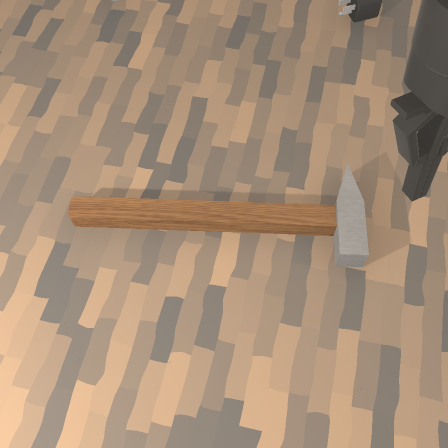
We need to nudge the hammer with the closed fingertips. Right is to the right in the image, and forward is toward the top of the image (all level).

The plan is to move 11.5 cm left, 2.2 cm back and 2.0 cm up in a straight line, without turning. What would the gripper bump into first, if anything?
Nothing
